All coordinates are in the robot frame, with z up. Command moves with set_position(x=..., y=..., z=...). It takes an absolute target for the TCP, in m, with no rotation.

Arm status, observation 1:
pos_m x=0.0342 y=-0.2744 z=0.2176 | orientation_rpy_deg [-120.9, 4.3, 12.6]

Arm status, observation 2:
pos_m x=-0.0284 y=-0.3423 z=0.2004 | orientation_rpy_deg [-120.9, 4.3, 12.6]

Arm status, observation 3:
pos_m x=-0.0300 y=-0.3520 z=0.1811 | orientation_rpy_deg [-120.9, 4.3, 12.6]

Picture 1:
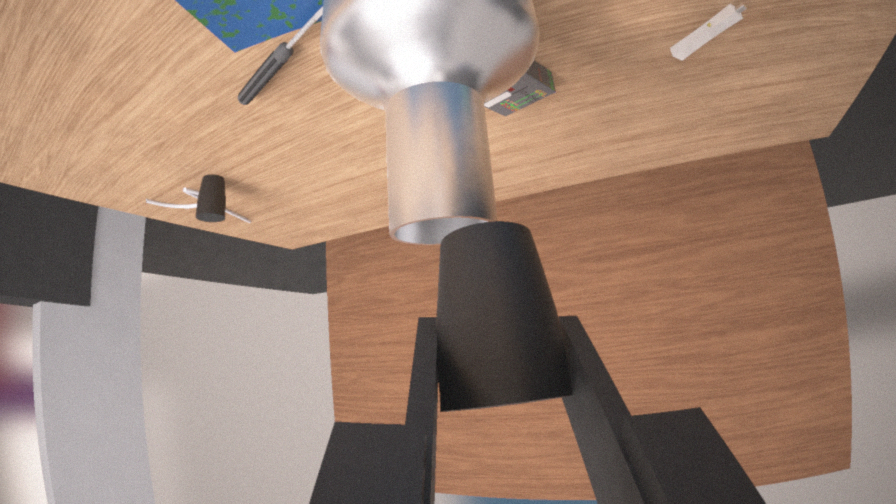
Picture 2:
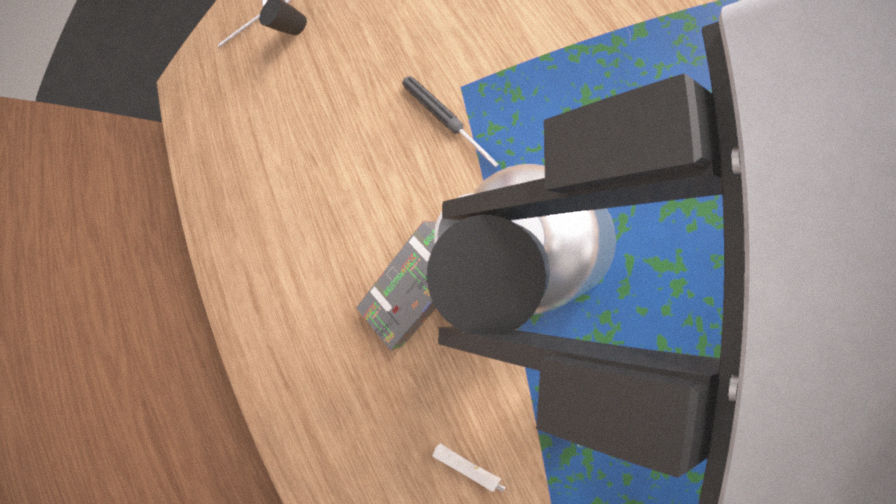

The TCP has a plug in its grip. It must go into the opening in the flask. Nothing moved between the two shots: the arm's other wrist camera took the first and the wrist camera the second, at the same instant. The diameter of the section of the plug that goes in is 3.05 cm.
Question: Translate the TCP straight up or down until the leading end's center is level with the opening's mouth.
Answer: set_position(x=-0.0300, y=-0.3520, z=0.1729)

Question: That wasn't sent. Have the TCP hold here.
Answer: set_position(x=-0.0300, y=-0.3520, z=0.1811)

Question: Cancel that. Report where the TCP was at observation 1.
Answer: x=0.0342 y=-0.2744 z=0.2176

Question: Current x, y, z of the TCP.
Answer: x=-0.0300 y=-0.3520 z=0.1811
